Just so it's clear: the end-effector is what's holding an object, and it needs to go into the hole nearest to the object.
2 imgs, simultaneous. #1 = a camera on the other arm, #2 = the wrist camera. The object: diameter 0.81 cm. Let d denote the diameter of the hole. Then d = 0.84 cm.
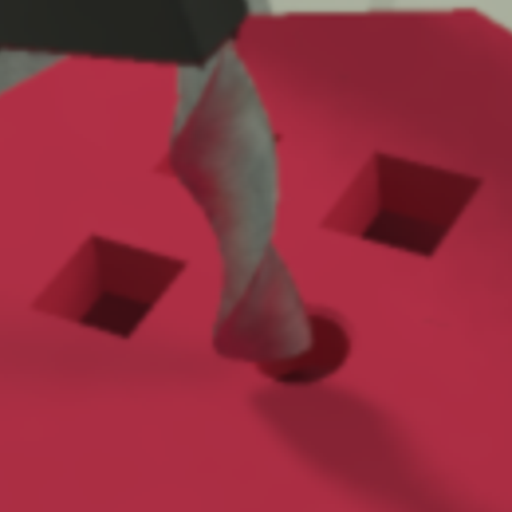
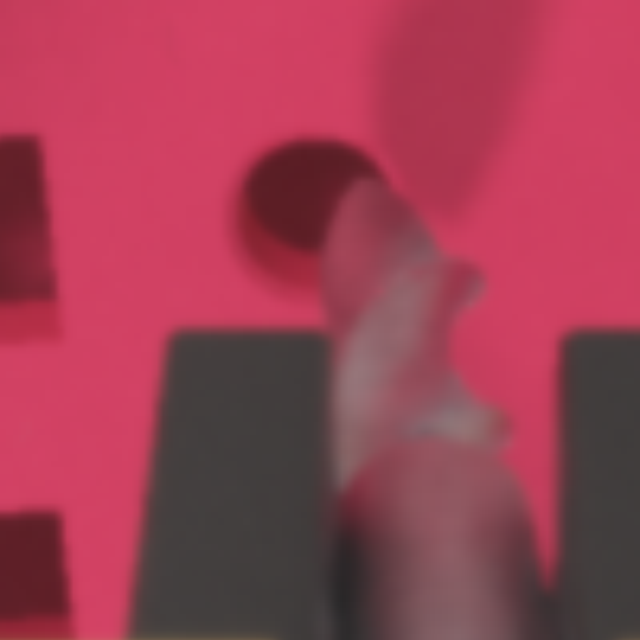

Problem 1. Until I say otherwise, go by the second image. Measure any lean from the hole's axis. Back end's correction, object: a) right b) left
b
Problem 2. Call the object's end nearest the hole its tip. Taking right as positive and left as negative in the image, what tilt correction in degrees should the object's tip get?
2.9°
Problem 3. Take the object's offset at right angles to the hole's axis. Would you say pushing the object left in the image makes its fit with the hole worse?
No
